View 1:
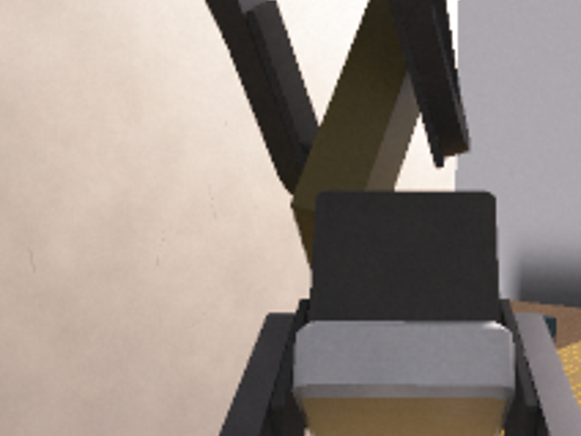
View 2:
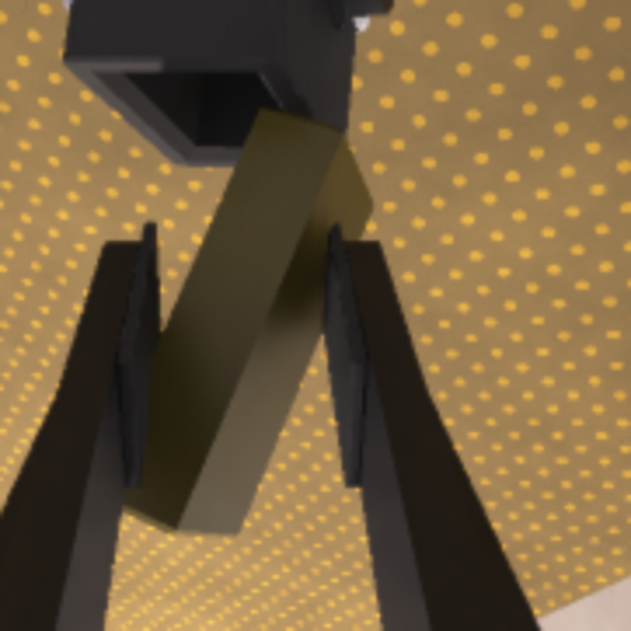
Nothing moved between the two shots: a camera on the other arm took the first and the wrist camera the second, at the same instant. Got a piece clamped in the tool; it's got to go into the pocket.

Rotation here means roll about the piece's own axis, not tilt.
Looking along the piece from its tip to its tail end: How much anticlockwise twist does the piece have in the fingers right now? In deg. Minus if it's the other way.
-16.4
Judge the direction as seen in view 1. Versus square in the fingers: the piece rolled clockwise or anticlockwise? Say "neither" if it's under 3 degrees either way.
clockwise
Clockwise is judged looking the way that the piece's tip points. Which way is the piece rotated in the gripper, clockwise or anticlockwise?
anticlockwise
